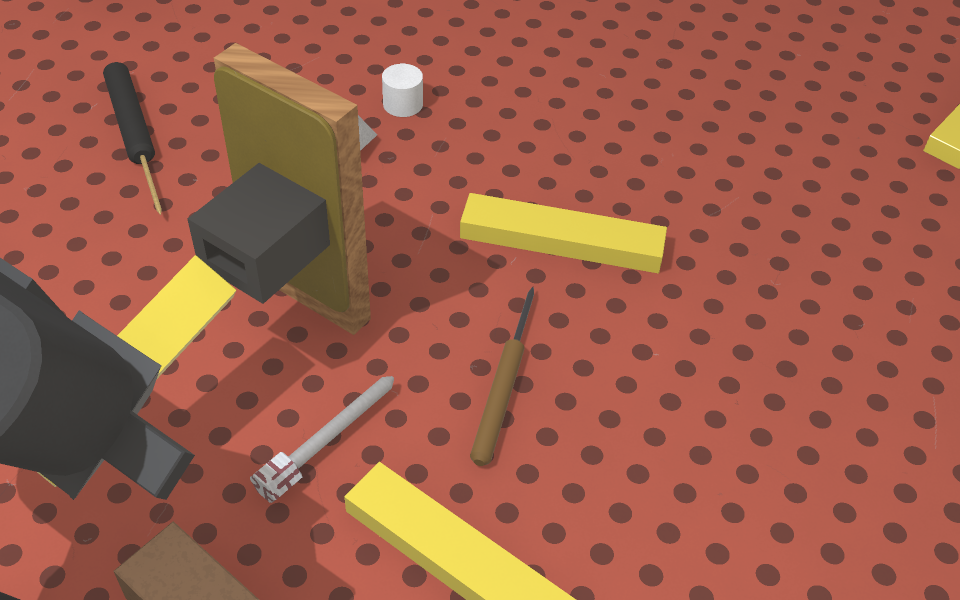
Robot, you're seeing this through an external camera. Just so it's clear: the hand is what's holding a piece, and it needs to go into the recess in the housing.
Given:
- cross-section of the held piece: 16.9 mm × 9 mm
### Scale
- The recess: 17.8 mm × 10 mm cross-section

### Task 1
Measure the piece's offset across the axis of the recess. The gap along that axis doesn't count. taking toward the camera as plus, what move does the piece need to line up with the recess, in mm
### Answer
+4.8 mm
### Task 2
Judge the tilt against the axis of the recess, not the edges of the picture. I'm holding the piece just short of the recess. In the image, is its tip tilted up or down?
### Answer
Up
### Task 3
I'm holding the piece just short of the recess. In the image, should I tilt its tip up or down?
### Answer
Down
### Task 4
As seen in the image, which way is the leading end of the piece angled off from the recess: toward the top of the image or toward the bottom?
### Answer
top
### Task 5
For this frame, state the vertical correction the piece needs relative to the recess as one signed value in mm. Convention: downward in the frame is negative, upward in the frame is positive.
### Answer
+1.3 mm
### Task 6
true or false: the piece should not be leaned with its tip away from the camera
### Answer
false
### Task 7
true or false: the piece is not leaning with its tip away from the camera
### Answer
true
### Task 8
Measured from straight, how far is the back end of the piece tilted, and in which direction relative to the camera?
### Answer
10°, away from the camera
